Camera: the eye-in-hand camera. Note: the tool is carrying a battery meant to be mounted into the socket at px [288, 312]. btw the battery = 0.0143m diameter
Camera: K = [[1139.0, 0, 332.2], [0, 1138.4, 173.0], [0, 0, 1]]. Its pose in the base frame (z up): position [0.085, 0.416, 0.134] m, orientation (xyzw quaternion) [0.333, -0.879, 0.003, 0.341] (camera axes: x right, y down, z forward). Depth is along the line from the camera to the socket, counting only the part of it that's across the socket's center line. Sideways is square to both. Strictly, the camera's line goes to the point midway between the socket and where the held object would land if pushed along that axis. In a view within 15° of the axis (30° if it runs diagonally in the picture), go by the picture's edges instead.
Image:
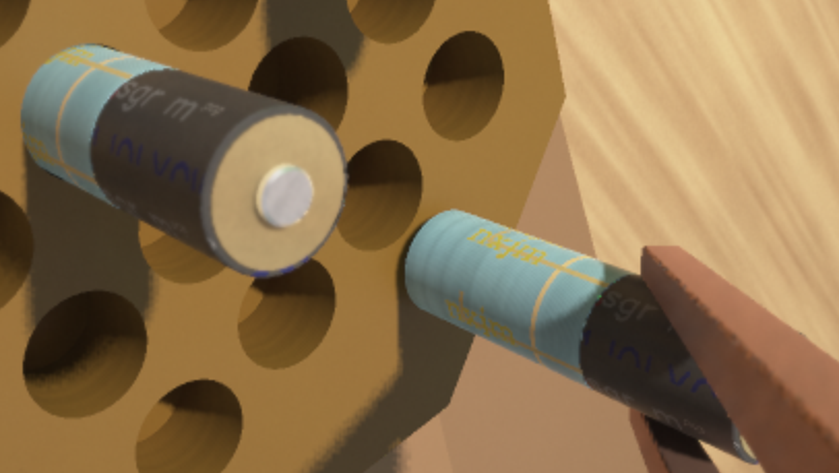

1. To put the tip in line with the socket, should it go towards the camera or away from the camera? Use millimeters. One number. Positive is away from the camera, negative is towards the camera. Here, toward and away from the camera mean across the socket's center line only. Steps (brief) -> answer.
Tip at (443, 260), socket at (288, 312)
Gap along the axis ≈ 1.5 mm
Pushed straight in, it lands at (435, 257)
Its miss has a component of 109.8 px away from the camera
Scale that way ≈ 5.61 px/mm
Offset = 109.8 / 5.61 = 19.6 mm
So: -19.6
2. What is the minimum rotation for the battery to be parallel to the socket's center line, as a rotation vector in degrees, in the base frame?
[0, 0, 0]
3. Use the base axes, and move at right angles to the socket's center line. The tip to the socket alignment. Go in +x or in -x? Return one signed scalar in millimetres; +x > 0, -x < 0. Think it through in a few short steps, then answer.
Move down in the image ≈ 14.6 mm, along [-0.25, 0.97, 0.00]
Move away from the camera ≈ -19.6 mm, along [-0.97, -0.25, 0.00]
x: 14.6 × -0.25 + -19.6 × -0.97 = 15.4 mm
So: 15.4
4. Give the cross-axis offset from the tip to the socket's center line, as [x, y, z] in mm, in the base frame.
[15.3, 19.0, 0.0]
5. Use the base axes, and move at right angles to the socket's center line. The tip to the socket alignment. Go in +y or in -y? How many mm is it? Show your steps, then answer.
Move down in the image ≈ 14.6 mm, along [-0.25, 0.97, 0.00]
Move away from the camera ≈ -19.6 mm, along [-0.97, -0.25, 0.00]
y: 14.6 × 0.97 + -19.6 × -0.25 = 19.1 mm
So: +y, 19.1 mm
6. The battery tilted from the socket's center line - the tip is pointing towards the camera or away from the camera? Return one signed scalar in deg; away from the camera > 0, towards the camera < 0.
0
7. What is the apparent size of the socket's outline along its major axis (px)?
120 px
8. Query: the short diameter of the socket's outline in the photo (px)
90 px
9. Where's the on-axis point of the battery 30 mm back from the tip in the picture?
(620, 334)
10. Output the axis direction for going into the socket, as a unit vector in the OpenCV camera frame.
[-0.60, -0.22, 0.77]
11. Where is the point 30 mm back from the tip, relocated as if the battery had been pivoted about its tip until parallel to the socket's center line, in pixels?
(620, 334)
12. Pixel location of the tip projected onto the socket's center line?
(295, 316)
